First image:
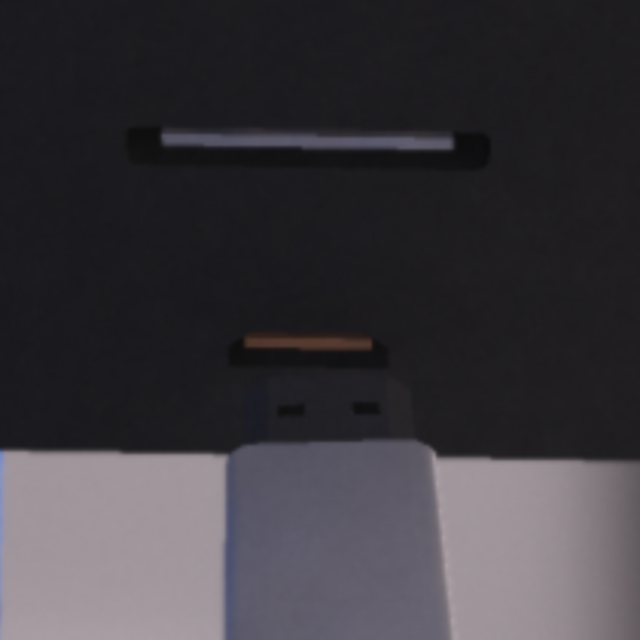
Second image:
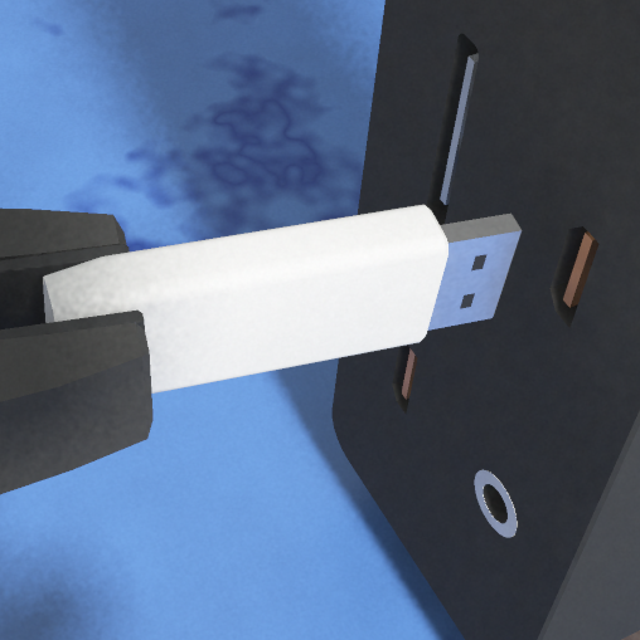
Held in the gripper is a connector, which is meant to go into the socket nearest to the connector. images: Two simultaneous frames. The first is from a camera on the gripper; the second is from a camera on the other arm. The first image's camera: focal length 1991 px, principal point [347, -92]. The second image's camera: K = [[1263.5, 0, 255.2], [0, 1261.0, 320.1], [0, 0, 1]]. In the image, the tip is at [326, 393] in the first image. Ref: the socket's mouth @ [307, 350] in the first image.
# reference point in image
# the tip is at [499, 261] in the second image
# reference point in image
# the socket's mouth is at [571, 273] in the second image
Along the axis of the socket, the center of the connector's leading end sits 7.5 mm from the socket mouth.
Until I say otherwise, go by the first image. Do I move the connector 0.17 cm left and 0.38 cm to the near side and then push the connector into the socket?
No. That move goes the wrong way. Tilt the connector's back end 3° left and 10° to the far side, pivoting on its tip. Shift the connector 0.17 cm left and 0.38 cm to the far side. Then slide it straight in.

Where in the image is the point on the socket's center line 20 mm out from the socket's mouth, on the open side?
[300, 549]

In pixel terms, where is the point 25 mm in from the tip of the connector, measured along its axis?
[338, 632]

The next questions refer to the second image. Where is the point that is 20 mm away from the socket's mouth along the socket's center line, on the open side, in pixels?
[419, 332]

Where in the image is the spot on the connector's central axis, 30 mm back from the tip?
[241, 307]

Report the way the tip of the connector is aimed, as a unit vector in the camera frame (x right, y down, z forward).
[0.95, -0.17, 0.25]

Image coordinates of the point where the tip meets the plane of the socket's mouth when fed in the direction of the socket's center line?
[555, 240]

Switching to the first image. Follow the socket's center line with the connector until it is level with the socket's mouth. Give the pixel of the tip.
[328, 323]
